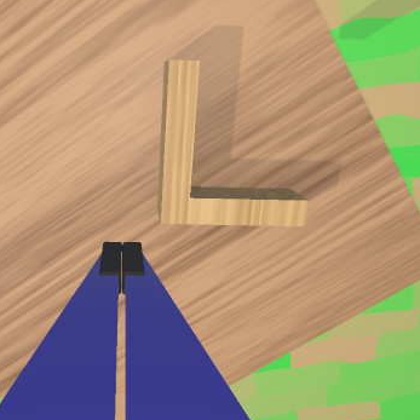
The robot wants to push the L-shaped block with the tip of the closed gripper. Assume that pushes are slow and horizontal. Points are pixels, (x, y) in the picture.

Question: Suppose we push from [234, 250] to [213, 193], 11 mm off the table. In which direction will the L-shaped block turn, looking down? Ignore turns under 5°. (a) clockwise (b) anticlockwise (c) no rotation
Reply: c
